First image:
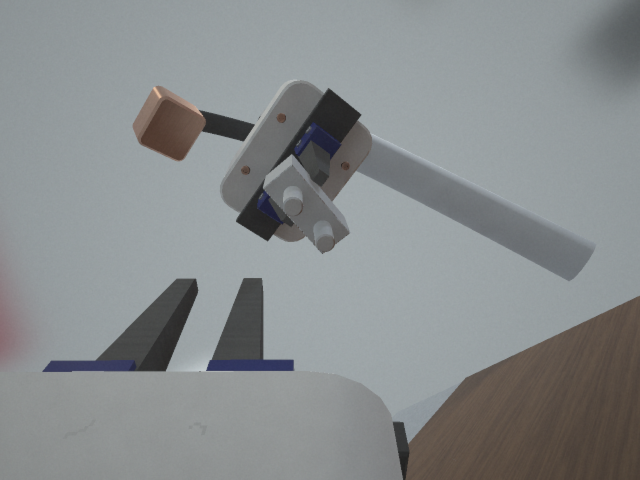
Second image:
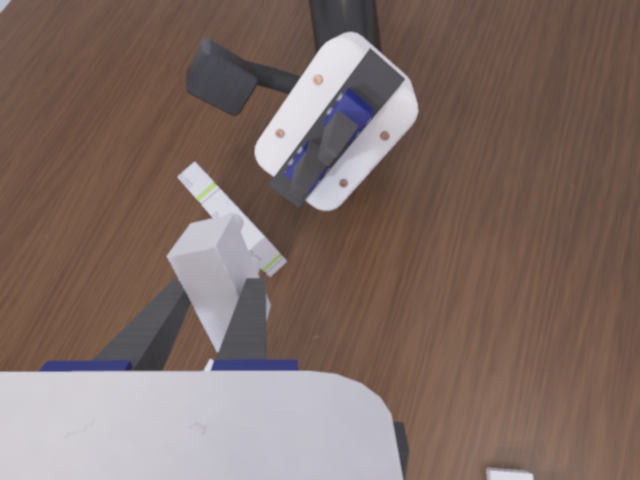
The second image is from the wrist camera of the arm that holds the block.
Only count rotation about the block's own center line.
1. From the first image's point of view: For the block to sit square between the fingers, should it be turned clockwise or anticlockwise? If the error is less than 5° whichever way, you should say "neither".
anticlockwise
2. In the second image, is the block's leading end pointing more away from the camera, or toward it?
away
